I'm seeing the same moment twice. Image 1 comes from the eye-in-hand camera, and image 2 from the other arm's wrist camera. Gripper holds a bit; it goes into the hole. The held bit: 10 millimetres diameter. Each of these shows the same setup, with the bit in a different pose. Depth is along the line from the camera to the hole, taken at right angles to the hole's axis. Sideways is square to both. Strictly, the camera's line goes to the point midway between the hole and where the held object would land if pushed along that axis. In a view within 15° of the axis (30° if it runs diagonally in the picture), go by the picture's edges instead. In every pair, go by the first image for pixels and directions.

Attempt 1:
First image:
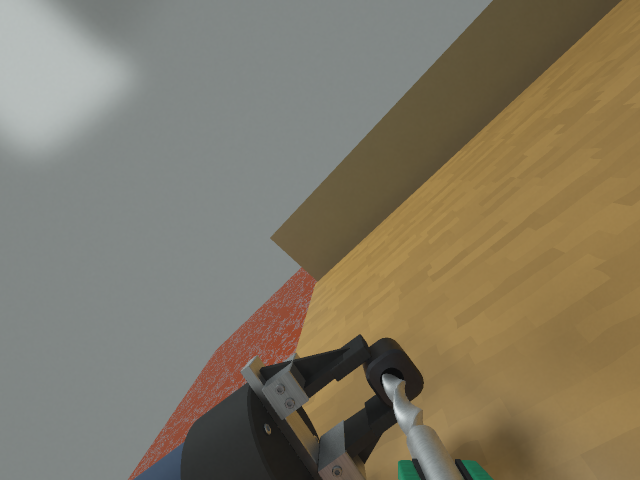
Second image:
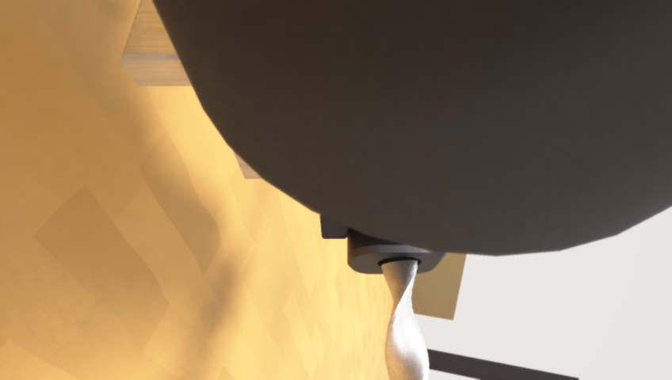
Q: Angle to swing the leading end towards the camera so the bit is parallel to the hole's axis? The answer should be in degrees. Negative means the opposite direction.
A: 0
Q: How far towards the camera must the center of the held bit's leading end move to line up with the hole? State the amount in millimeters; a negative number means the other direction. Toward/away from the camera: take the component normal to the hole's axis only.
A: 0.0
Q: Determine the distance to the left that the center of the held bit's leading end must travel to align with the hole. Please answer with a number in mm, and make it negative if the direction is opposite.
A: 0.0
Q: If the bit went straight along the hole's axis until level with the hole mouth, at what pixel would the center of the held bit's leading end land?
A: [392, 379]
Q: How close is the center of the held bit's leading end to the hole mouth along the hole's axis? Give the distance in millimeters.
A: 0.2 mm

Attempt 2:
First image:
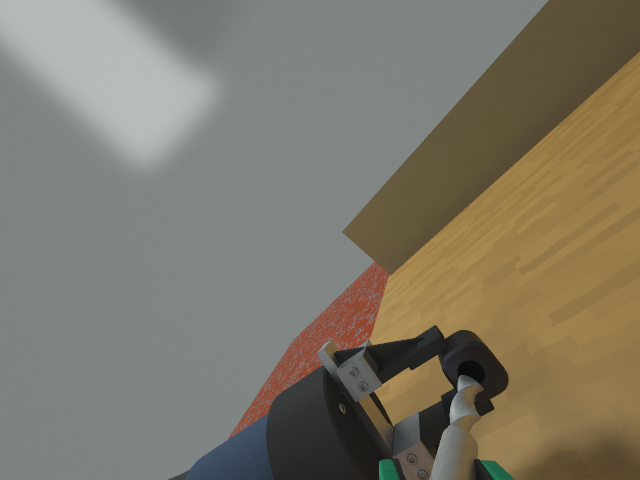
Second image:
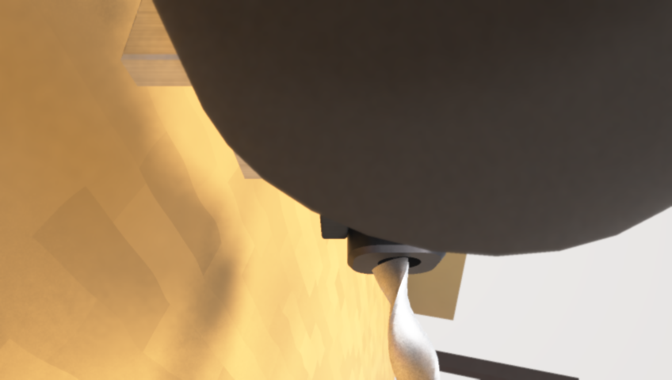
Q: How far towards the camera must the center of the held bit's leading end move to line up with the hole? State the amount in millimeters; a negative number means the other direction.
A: 3.2
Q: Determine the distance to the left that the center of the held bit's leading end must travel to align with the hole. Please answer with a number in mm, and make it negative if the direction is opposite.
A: -2.1
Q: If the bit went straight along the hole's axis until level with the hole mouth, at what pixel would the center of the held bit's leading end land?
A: [470, 381]
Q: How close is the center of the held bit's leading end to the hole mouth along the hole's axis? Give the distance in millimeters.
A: 1.3 mm

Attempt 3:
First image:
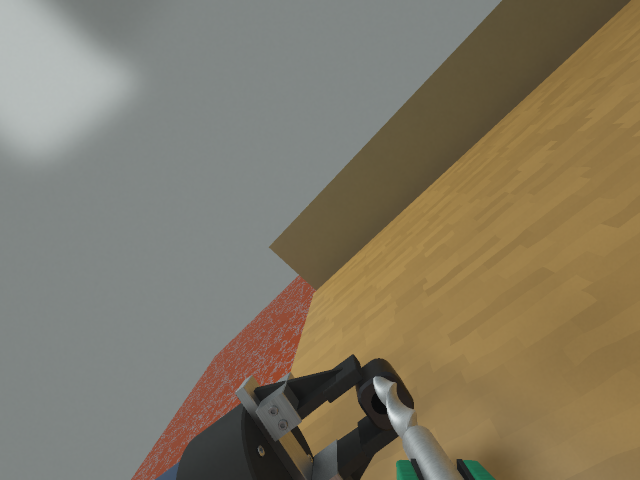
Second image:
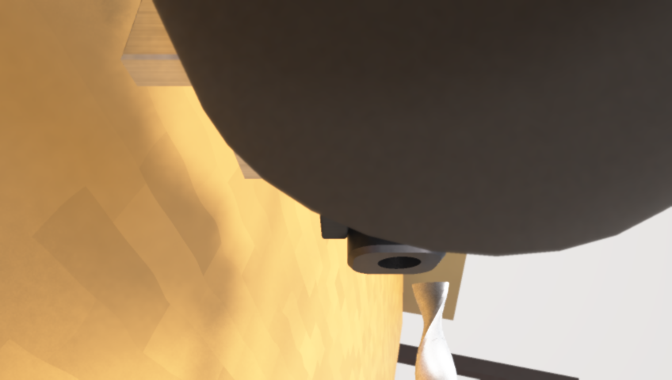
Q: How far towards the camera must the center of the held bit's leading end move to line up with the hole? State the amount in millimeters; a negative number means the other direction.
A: -9.9
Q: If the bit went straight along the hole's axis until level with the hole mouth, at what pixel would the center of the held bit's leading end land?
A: [381, 379]
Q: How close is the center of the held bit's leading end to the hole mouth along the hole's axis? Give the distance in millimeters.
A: 4.0 mm

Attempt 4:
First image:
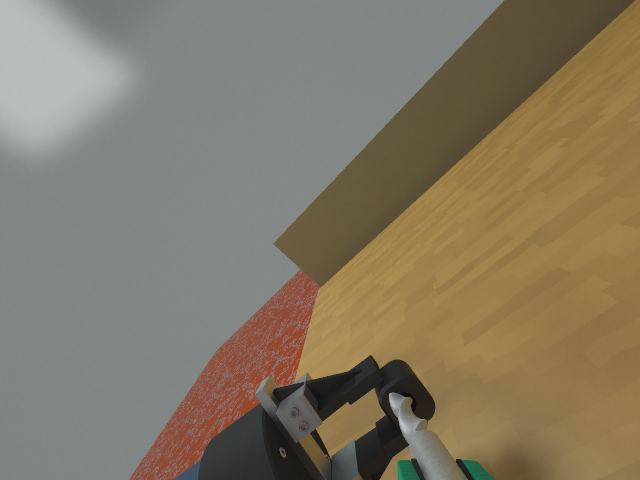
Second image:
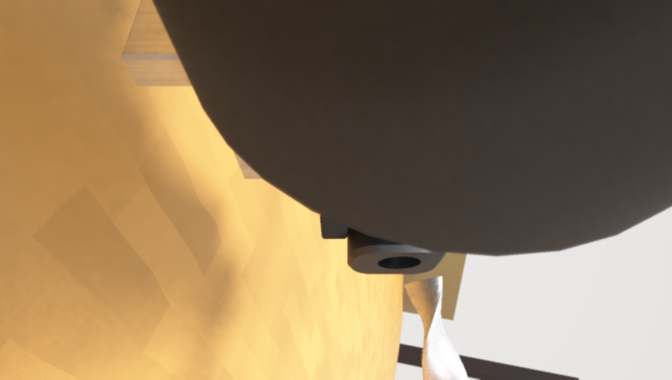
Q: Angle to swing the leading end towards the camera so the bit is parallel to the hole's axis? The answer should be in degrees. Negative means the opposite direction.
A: 9
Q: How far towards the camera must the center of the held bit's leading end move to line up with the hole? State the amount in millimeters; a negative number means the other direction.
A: -5.4
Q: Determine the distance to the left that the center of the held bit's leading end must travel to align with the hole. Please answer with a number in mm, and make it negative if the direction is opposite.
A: -1.1
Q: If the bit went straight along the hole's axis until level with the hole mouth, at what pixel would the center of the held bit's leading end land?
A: [397, 394]
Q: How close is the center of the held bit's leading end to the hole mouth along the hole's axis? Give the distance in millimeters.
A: 4.8 mm
